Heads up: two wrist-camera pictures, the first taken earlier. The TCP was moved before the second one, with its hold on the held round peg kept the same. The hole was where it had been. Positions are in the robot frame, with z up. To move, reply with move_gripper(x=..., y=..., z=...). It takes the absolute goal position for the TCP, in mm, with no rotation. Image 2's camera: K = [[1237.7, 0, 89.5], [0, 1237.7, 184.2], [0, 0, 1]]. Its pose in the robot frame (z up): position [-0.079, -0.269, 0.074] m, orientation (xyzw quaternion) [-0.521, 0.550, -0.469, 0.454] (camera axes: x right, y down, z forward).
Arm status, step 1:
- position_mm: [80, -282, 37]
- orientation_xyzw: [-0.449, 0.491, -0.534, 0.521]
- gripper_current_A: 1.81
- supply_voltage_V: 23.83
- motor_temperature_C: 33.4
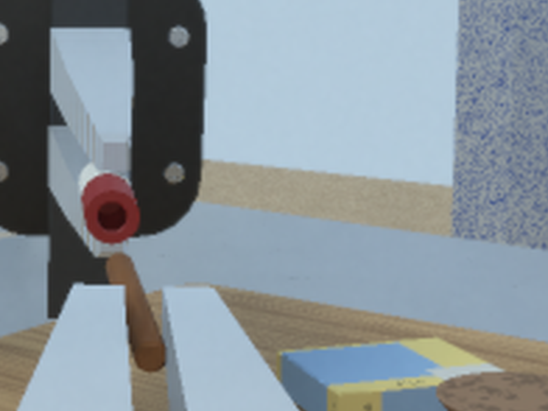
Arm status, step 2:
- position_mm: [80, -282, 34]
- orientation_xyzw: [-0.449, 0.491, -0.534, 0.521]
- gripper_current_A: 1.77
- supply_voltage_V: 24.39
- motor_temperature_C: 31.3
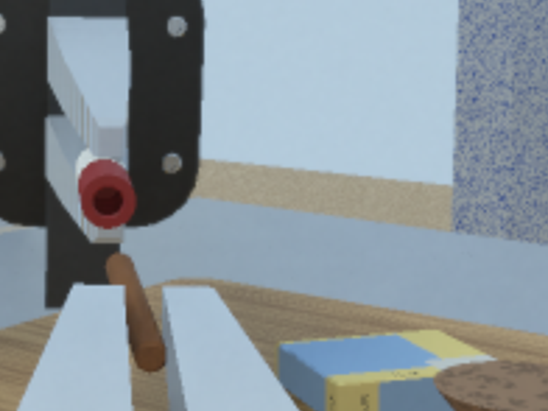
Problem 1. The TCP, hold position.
move_gripper(x=80, y=-282, z=34)
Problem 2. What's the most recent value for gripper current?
1.77 A
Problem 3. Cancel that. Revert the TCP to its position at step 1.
move_gripper(x=80, y=-282, z=37)
